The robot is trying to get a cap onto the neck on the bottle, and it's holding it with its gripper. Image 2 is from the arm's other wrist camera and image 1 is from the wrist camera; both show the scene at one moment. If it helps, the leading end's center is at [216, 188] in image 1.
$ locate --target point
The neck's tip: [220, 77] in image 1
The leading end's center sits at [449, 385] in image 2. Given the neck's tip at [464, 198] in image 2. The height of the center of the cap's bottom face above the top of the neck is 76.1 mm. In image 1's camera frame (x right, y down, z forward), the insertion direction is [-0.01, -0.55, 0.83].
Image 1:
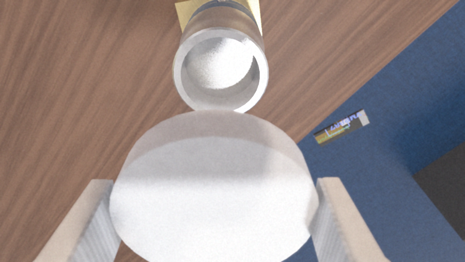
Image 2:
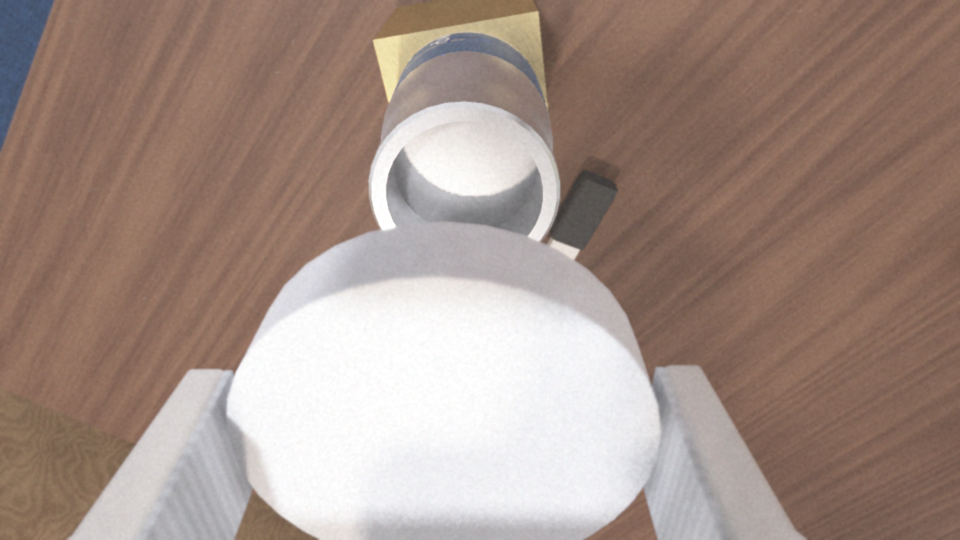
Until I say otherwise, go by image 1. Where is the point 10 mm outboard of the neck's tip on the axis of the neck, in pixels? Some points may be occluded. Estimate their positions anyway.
[220, 85]
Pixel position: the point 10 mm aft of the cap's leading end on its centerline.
[216, 213]
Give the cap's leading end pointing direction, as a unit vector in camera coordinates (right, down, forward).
[-0.02, -0.55, 0.83]
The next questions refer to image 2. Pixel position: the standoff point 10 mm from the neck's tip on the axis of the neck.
[463, 215]
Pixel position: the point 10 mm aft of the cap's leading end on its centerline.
[445, 436]
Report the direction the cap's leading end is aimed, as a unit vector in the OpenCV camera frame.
[0.01, -0.55, 0.83]
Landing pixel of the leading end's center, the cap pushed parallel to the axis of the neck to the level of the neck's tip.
[462, 178]
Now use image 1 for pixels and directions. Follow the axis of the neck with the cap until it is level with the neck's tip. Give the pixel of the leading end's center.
[221, 87]
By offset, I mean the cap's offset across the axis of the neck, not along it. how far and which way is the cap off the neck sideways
1.0 mm right
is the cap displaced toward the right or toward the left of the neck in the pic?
toward the right
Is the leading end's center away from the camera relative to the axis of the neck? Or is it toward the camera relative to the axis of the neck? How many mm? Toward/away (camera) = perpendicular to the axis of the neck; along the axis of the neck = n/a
5.7 mm away
